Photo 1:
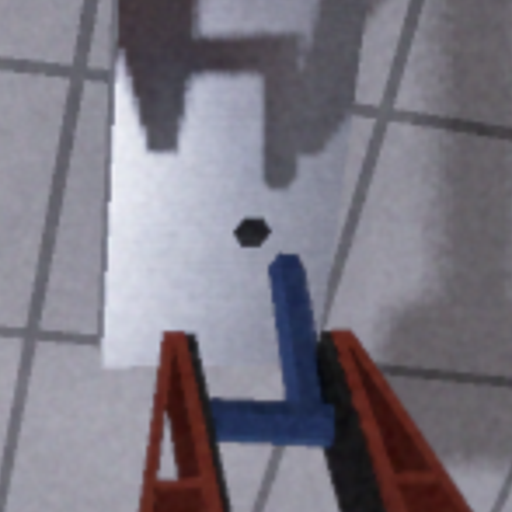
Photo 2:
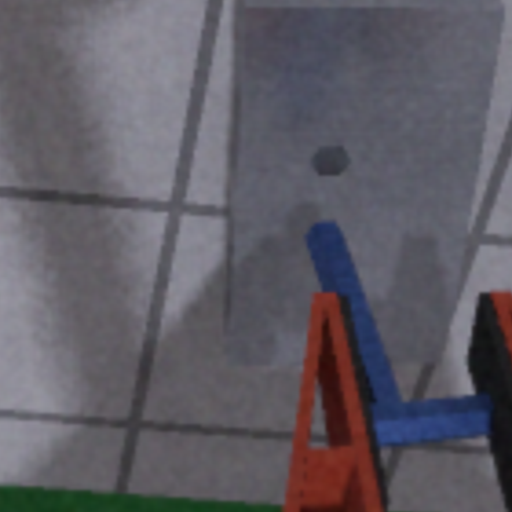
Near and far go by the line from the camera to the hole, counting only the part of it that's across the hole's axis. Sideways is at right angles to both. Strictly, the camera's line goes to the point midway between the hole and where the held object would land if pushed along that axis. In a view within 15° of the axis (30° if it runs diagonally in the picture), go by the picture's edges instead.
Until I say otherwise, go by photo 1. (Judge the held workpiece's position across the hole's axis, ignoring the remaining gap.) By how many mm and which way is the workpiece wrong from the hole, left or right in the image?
3.1 mm right
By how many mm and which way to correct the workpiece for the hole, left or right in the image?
3.1 mm left
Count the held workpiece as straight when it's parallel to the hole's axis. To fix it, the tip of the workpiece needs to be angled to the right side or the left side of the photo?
It needs to be angled to the left side.
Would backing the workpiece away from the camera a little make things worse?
No
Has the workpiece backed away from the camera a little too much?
No
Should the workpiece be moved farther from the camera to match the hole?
Yes
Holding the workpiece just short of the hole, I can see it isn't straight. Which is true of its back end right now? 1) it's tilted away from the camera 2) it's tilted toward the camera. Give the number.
2
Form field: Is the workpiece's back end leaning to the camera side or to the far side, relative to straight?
The back end leans 3° to the camera side.
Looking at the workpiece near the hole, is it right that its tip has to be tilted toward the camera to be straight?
Yes
